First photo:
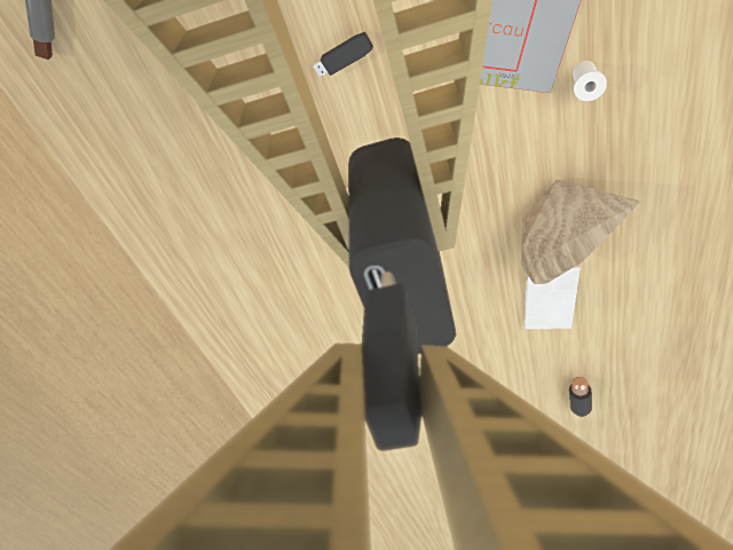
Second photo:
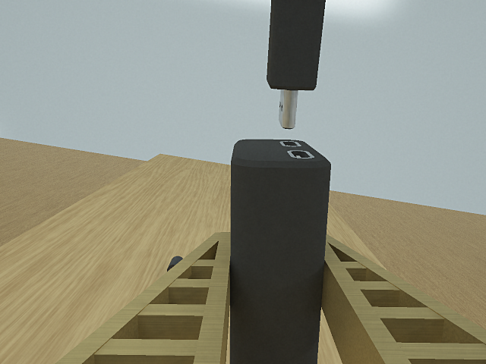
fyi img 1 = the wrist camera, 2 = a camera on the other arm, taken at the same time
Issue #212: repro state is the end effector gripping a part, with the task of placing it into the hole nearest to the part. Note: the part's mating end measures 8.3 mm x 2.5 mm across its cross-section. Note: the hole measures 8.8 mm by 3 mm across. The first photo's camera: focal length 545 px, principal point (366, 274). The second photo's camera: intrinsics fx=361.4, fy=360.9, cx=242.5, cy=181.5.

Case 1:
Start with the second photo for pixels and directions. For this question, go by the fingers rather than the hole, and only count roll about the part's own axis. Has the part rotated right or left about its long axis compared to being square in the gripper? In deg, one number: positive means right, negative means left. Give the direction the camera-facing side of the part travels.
18

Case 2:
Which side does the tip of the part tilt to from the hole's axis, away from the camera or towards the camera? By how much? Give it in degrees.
8° away

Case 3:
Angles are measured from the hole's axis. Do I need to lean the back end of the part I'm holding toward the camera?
No.

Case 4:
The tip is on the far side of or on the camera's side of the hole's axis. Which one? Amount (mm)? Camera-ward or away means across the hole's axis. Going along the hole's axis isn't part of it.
3.6 mm to the camera's side

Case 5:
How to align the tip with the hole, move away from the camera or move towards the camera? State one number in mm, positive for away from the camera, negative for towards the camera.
3.6

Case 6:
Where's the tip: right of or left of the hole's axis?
left

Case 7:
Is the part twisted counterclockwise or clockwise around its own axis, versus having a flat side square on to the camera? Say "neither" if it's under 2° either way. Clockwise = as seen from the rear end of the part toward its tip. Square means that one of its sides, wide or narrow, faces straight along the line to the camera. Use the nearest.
counterclockwise

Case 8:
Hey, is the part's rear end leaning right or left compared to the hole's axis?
right

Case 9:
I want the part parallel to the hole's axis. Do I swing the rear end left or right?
left
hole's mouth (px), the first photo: (378, 283)
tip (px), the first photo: (391, 288)
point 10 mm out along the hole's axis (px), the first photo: (380, 315)
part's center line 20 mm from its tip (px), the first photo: (391, 352)
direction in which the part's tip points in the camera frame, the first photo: [0.04, -0.55, 0.84]
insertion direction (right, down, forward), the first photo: [-0.03, -0.65, 0.76]
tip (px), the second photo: (286, 124)
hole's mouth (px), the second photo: (300, 154)
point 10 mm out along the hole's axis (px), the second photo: (302, 103)
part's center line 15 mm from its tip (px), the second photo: (293, 38)
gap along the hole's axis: 6.2 mm
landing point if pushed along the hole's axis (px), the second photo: (284, 156)
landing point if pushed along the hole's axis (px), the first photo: (389, 268)
